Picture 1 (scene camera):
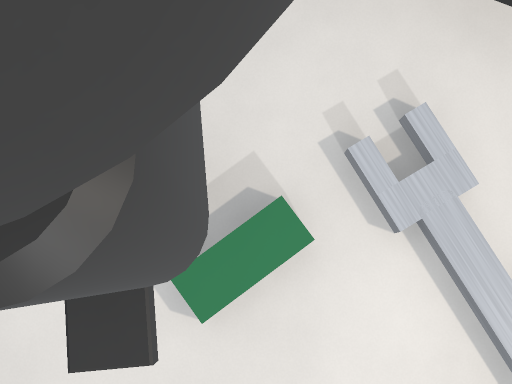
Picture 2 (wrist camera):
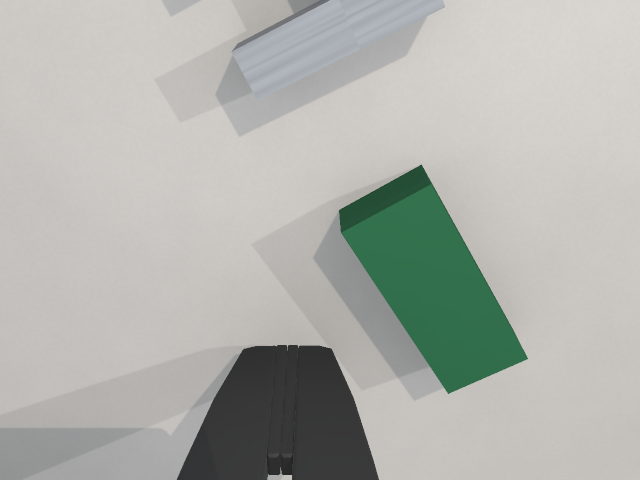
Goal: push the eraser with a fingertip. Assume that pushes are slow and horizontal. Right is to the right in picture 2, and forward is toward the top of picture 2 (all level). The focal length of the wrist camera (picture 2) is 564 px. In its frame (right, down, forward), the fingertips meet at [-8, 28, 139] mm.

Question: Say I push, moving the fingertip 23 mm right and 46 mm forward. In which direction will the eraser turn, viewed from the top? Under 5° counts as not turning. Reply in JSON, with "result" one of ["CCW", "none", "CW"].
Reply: {"result": "CW"}
